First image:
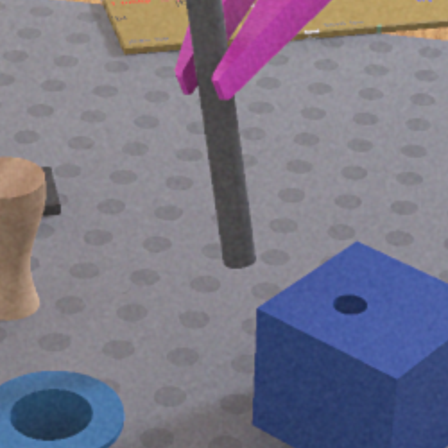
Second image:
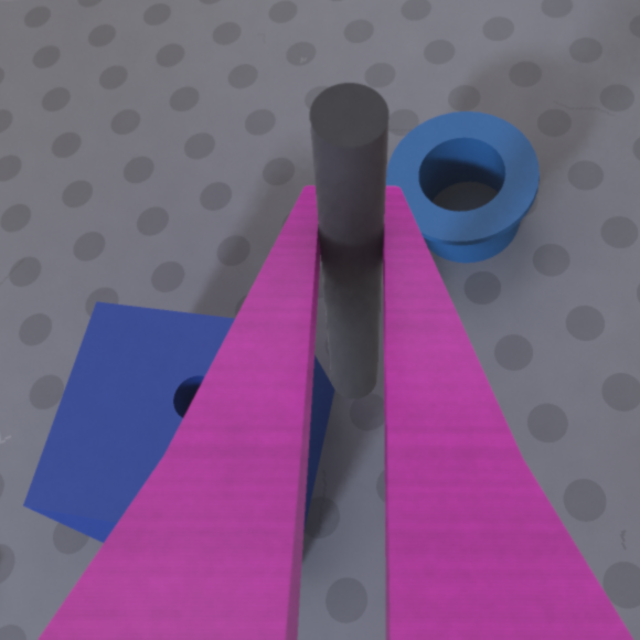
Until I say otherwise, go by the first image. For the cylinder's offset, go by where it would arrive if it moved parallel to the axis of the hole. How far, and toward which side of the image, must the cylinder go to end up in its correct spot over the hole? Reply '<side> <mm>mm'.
right 28mm
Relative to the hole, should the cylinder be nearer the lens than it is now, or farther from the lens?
Nearer
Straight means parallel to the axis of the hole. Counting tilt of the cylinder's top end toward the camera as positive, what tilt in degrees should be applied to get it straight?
4.3°
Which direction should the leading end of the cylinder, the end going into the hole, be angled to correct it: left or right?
left
